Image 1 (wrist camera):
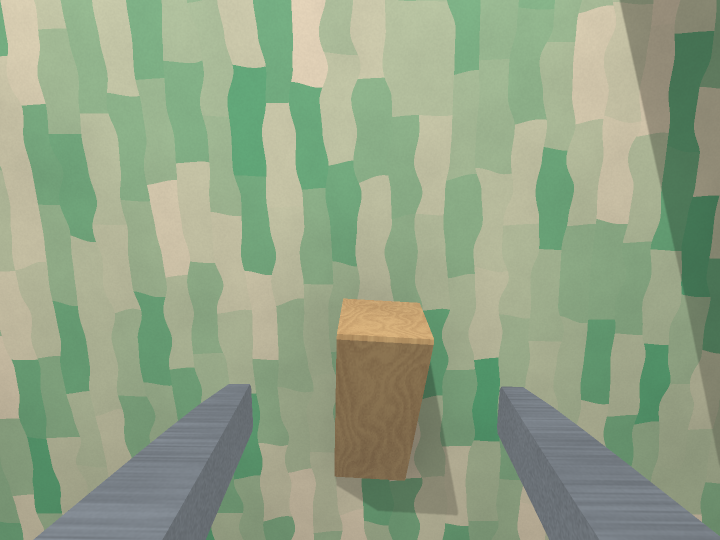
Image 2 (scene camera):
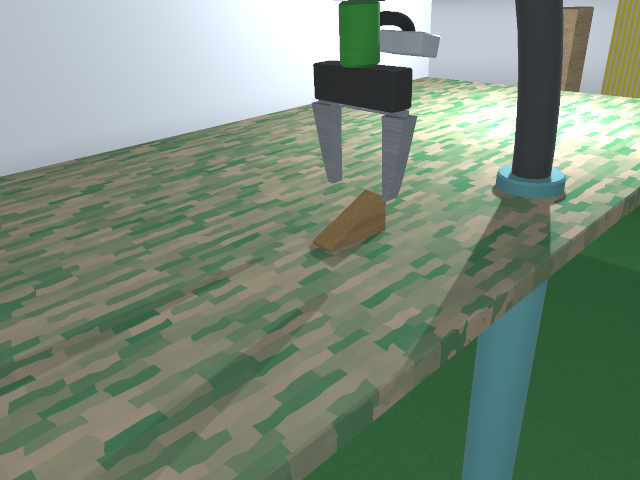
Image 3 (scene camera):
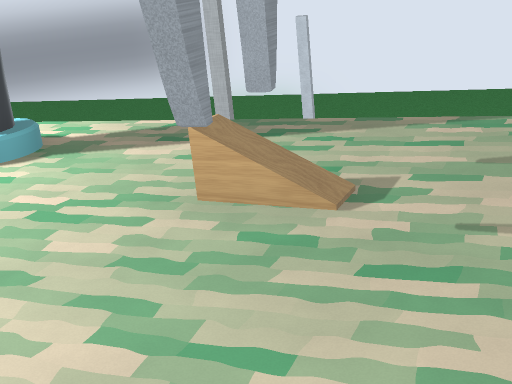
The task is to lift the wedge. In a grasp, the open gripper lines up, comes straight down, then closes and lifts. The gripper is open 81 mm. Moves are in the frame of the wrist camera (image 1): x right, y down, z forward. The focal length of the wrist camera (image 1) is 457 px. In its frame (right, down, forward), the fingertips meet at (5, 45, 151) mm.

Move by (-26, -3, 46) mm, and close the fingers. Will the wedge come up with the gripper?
No

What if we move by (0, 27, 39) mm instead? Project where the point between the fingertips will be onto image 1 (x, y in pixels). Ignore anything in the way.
(372, 445)

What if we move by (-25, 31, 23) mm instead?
(306, 469)
